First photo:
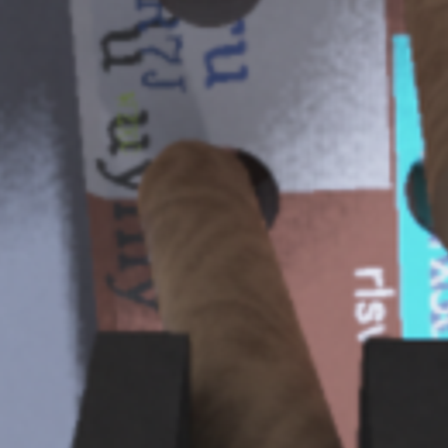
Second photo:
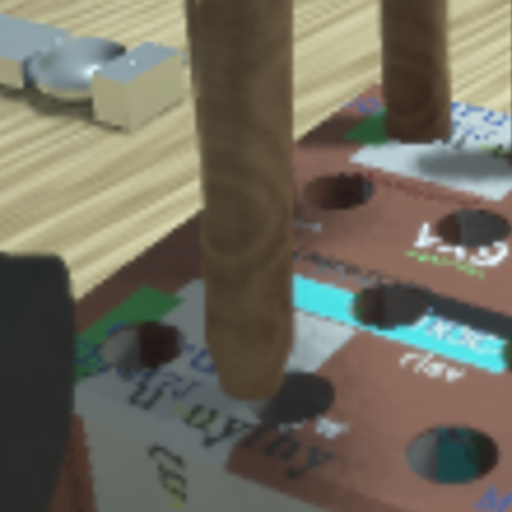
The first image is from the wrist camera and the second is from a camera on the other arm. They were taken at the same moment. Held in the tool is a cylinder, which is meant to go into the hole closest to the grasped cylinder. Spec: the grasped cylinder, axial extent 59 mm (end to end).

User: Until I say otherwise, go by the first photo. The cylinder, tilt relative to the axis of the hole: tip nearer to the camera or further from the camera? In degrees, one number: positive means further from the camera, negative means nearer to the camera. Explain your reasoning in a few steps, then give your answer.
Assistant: If it were straight, the cylinder would be seen about 22° from end-on
It's seen about 20° from end-on
Its rear end leans 22 - 20 = 2° nearer to the camera, so its tip points further from the camera
=> 2
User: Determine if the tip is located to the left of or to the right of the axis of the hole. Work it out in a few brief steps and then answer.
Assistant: Tip at (188, 174), hole at (222, 199)
Gap along the axis ≈ 1.8 mm
Pushed straight in, it lands at (189, 165)
Its miss has a component of 36.6 px to the left
Scale that way ≈ 13.2 px/mm
Offset = 36.6 / 13.2 = 2.8 mm
=> left
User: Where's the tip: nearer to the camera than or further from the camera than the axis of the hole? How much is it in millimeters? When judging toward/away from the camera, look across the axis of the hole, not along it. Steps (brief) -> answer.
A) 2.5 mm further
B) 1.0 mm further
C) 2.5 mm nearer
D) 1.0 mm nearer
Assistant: The first photo: tip at (188, 174), hole at (222, 199)
The second photo: tip at (250, 386), hole at (290, 397)
Let g be the gap along the axis, d the offset away from the first photo's camera, and s the offset to the right in the first photo
s ≈ -2.8 mm
In the first photo it looks -1.7 mm out along the axis: 0.38 g + 0.92 d + 0.02 s = -1.7
In the second photo it looks 1.3 mm out along the axis: 0.81 g - 0.43 d + 0.41 s = 1.3
Solving: g = 1.7 mm, d = -2.5 mm
=> C
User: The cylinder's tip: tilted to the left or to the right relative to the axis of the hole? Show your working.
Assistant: Tip at (188, 174)
30 mm back along its center line: (232, 333)
If it were straight, that would be at (167, 350)
The difference has a component of 63.5 px to the right
At about 15.86 px/mm, that's 63.5 / 15.86 = 4.0 mm
Its rear end leans asin(4.0 / 30) = 8° that way, so its tip points to the left
=> left
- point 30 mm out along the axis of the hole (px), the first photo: (208, 376)
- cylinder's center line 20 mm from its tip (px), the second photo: (247, 193)
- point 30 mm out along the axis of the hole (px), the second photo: (269, 122)
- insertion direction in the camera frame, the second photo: [0.02, 0.88, 0.48]
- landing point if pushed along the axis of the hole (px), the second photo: (252, 401)
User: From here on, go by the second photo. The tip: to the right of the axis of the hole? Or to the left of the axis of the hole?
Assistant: left
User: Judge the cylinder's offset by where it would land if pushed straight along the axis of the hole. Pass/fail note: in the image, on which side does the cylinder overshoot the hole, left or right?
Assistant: Left
